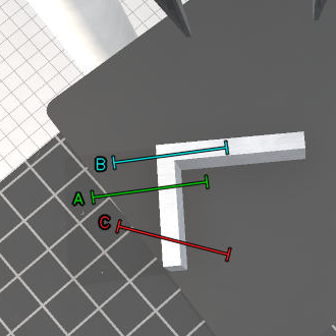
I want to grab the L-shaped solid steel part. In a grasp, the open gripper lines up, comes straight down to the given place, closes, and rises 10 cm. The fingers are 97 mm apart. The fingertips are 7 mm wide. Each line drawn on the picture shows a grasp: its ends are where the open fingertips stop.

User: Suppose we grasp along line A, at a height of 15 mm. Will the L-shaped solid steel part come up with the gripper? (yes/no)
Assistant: yes
